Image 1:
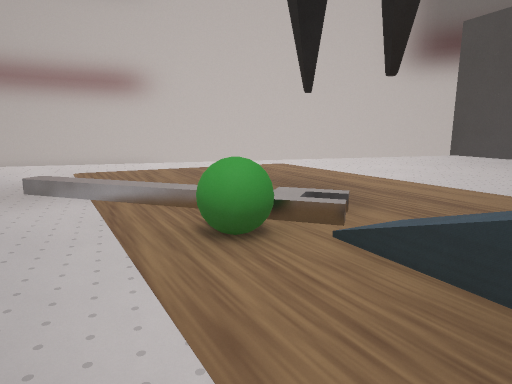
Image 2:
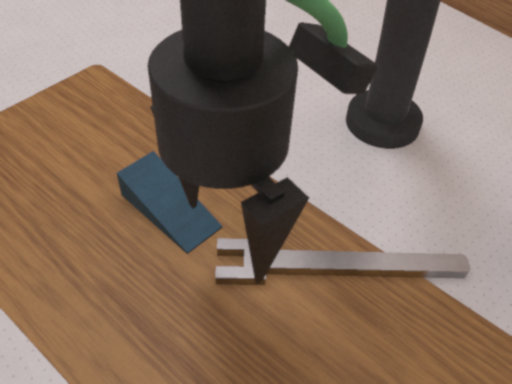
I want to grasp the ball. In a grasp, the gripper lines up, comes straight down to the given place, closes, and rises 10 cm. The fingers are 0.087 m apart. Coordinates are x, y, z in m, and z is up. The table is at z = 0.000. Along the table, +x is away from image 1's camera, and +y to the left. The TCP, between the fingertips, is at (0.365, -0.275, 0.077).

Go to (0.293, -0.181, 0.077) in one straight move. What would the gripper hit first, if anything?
Nothing
